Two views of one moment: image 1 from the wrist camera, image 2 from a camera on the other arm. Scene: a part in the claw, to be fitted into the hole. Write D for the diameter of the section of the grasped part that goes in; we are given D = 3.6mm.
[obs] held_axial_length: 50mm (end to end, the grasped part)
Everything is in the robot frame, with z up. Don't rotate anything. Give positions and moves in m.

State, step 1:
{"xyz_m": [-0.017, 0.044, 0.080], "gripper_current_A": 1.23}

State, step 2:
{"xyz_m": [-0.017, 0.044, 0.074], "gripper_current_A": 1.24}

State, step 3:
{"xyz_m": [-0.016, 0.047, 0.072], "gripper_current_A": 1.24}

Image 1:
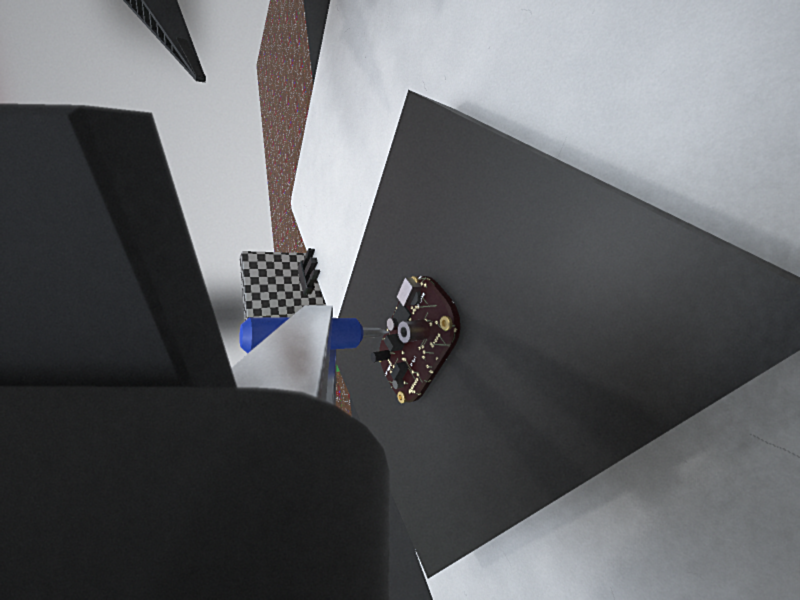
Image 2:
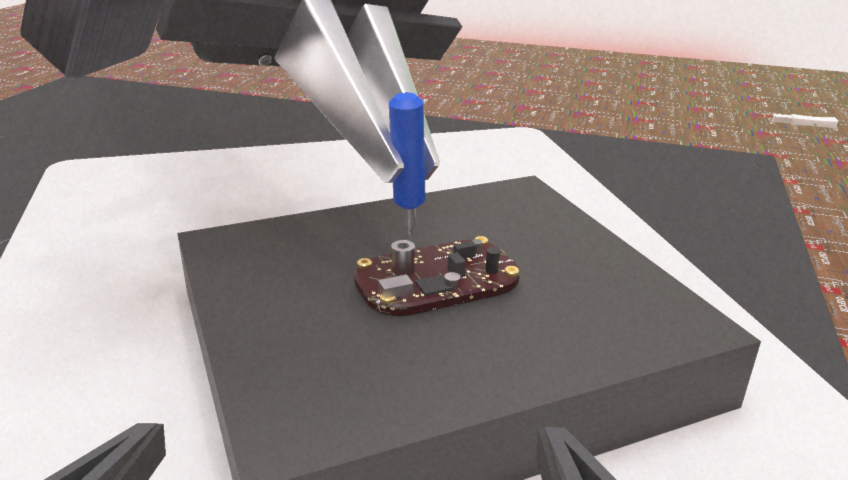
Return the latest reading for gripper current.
1.24 A
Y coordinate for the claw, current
0.047 m
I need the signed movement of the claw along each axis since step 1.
[0.001, 0.003, -0.008]
